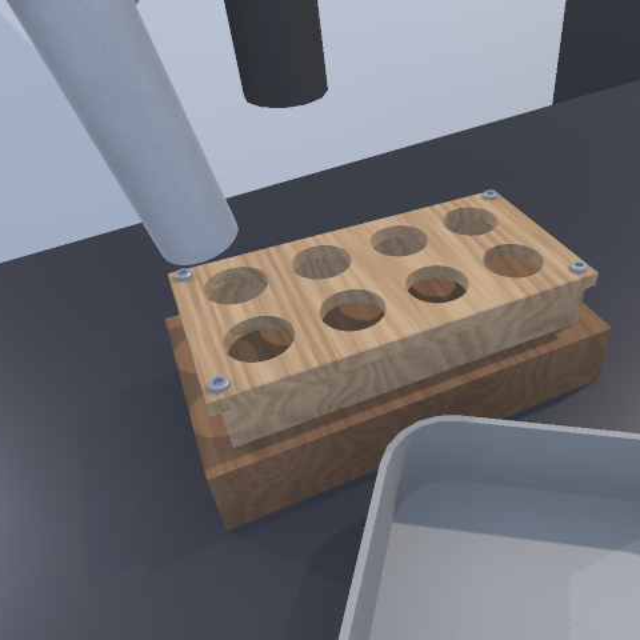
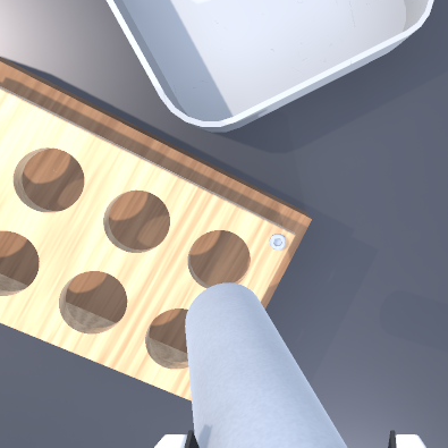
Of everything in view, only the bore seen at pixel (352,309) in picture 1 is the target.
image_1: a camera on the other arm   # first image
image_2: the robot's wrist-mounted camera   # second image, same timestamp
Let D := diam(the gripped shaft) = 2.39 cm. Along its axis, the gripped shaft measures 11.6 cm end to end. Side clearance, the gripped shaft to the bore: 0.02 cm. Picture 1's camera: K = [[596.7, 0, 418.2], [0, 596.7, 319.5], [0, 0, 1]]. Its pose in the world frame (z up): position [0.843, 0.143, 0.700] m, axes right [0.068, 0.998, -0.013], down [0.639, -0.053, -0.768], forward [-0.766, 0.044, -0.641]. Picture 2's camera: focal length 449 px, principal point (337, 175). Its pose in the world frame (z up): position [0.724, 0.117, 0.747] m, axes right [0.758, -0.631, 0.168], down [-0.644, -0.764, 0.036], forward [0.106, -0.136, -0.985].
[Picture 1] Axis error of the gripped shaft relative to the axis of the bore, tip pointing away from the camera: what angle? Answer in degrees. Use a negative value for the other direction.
6
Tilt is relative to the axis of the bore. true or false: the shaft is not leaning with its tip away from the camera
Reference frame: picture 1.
false
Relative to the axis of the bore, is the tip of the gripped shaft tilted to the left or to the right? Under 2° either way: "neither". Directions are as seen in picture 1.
Right
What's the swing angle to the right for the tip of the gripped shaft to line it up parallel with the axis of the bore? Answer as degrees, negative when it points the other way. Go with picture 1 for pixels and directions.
-9
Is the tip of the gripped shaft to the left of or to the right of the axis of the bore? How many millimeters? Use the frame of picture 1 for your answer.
44.5 mm left
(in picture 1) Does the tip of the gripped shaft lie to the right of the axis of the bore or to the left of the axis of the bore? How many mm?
44.5 mm left
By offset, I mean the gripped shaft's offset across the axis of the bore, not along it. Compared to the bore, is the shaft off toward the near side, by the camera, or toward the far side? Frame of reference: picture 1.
Toward the near side, 1.1 mm.
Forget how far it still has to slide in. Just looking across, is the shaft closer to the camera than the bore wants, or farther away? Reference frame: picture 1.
closer
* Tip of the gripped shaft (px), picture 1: (199, 238)
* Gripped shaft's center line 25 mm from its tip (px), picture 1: (162, 168)
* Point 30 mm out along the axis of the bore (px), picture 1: (345, 238)
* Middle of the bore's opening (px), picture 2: (137, 221)
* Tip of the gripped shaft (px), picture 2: (225, 320)
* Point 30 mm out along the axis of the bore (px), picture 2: (111, 234)
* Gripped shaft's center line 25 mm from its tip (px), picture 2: (236, 353)
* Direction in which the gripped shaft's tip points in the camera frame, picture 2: [-0.35, -0.05, 0.94]
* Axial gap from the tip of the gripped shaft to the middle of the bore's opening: 39.2 mm
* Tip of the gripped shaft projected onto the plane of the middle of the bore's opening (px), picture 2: (232, 285)
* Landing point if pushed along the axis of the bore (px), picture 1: (227, 334)
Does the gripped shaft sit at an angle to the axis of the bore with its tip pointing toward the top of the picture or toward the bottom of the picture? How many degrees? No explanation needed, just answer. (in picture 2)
1° up
